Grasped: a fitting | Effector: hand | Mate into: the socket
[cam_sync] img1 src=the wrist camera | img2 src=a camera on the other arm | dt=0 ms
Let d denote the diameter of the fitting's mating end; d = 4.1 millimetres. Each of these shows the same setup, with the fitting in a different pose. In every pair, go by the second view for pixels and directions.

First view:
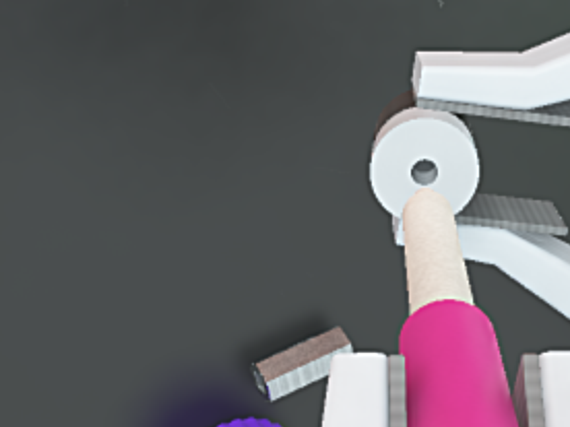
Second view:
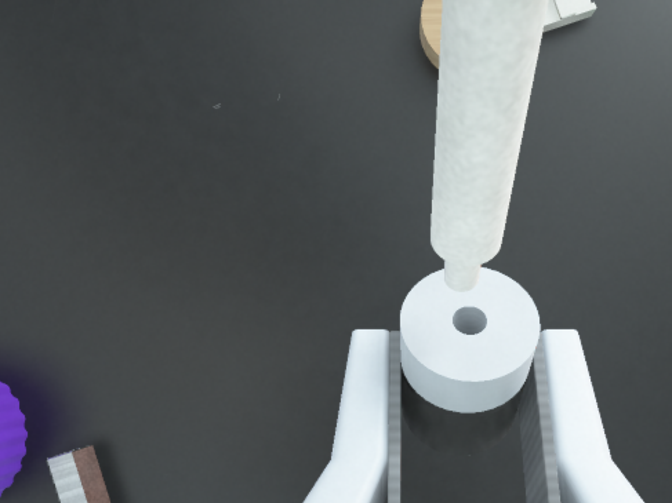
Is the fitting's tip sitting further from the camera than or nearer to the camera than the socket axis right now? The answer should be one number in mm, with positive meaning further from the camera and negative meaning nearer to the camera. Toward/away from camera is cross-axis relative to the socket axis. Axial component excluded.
-0.5

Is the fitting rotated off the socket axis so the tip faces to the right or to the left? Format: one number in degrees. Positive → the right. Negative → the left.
-0.5

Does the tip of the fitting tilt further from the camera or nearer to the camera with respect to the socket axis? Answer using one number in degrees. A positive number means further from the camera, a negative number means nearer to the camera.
1.9
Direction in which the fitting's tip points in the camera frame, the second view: [0.00, 0.52, 0.85]

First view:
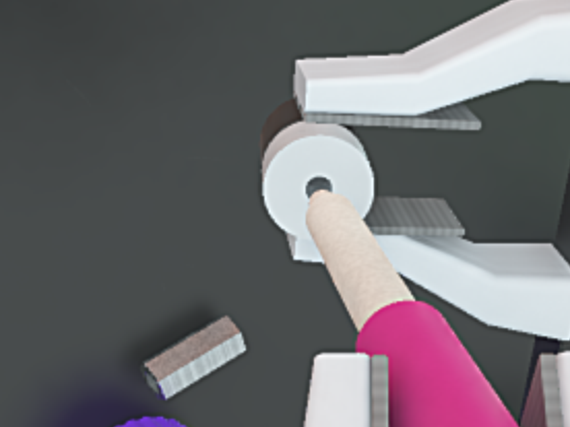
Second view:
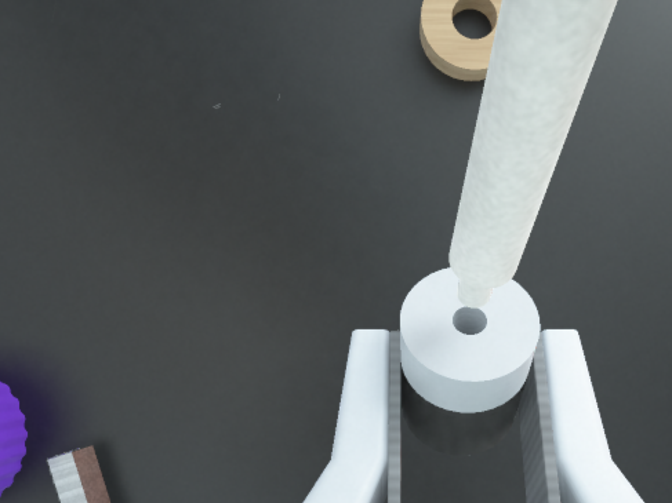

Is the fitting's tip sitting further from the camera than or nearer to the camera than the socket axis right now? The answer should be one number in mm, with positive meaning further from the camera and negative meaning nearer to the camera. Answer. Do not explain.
0.0

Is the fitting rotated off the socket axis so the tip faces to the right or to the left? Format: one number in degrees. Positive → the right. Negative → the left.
-4.5

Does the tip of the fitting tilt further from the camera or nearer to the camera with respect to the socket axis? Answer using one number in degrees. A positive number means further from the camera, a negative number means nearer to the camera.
4.7
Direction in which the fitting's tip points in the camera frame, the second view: [-0.06, 0.47, 0.88]

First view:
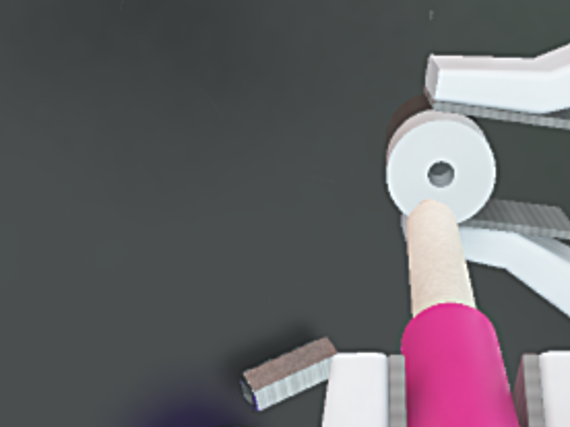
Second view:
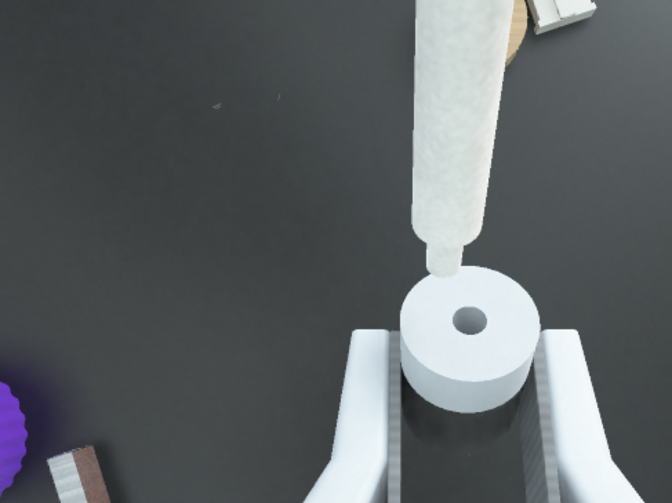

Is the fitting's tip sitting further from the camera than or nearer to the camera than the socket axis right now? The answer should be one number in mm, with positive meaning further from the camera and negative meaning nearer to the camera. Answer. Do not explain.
1.3

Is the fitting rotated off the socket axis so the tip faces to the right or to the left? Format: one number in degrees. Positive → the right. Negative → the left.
-0.3

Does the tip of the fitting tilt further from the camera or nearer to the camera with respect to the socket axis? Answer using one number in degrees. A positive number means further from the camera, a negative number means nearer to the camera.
-0.7
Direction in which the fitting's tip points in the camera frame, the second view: [-0.01, 0.56, 0.83]
